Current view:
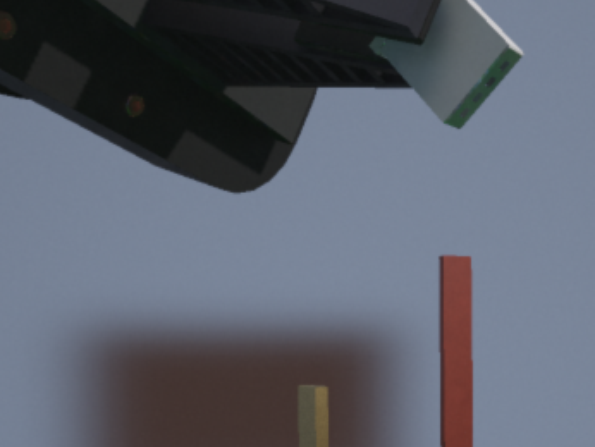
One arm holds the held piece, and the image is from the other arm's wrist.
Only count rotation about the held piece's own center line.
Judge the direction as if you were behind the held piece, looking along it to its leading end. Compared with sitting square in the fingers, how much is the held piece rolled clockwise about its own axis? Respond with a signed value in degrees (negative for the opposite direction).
+14
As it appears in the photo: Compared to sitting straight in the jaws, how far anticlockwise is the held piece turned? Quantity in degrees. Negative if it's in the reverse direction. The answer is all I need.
+14
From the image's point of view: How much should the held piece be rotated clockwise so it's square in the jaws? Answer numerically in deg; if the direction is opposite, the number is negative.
+14
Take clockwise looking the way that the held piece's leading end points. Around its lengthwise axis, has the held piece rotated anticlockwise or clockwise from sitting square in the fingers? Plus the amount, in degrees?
Clockwise, 14 deg
